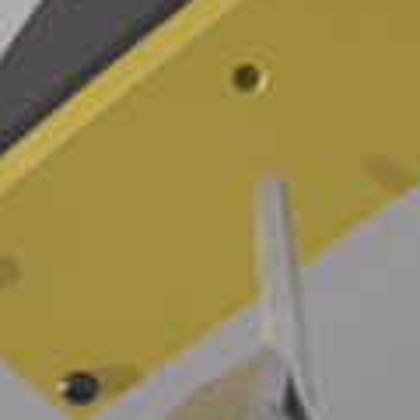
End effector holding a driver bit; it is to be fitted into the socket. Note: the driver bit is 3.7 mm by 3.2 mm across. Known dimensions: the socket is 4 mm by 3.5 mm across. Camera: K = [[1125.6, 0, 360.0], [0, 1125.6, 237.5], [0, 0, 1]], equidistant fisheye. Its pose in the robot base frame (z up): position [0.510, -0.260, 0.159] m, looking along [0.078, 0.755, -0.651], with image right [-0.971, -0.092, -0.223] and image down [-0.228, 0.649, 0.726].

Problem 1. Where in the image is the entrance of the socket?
[248, 78]

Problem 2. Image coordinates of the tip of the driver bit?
[270, 187]

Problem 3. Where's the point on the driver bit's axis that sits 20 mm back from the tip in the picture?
[278, 278]

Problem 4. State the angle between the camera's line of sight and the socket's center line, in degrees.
24°

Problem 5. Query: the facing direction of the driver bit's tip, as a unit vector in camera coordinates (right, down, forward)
[-0.11, -0.44, 0.89]

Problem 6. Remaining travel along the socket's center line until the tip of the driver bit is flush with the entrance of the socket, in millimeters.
28.6 mm

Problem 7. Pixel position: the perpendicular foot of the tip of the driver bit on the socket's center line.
[271, 187]

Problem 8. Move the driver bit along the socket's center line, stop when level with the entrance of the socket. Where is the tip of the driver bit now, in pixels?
[248, 79]

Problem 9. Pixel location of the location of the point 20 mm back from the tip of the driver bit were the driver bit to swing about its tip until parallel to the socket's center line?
[293, 295]

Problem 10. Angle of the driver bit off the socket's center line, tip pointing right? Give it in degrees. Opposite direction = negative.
3

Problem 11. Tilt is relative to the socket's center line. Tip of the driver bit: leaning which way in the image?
Right

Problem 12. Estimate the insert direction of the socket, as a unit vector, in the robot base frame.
[0.35, 0.31, -0.88]

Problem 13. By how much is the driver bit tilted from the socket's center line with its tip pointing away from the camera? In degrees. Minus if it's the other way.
6

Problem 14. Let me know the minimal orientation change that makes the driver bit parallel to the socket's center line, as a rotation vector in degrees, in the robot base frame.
[-4, -4, -3]

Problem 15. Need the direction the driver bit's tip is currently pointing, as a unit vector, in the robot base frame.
[0.27, 0.39, -0.88]

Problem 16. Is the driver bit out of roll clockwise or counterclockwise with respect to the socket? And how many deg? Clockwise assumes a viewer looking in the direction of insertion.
Hard to tell from this view: somewhere between 32° clockwise and 1° clockwise. A closer look or another angle would help.
